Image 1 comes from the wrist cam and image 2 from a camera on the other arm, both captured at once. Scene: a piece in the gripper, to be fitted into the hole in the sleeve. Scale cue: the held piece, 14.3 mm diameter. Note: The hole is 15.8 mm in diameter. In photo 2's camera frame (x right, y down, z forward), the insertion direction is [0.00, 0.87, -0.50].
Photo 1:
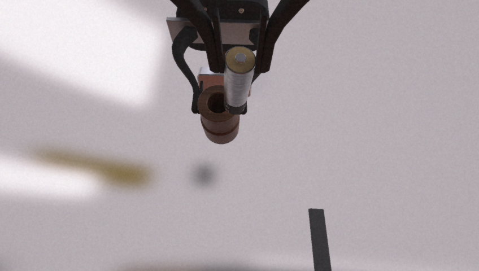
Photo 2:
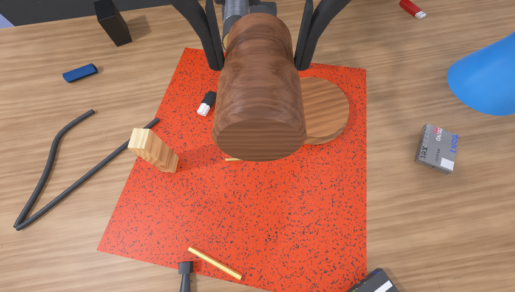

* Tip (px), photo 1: [234, 104]
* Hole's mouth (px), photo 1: [218, 102]
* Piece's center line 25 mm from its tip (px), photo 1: [237, 86]
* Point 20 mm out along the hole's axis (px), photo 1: [216, 87]
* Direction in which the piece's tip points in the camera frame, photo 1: [-0.08, 0.27, 0.96]
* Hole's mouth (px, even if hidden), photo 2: [259, 44]
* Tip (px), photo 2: [236, 43]
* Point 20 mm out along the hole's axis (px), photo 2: [259, 18]
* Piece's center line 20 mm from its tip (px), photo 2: [236, 21]
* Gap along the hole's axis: 8.4 mm
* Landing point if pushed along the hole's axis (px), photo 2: [235, 54]
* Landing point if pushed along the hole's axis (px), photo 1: [234, 110]
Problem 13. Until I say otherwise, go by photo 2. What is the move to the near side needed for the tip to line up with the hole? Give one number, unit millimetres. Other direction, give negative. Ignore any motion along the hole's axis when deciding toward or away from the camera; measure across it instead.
6.7
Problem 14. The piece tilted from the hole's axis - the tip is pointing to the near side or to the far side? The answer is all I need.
Near side
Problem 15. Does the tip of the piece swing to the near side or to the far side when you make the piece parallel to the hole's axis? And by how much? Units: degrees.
3 degrees to the far side
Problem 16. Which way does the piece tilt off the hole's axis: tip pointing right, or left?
Right
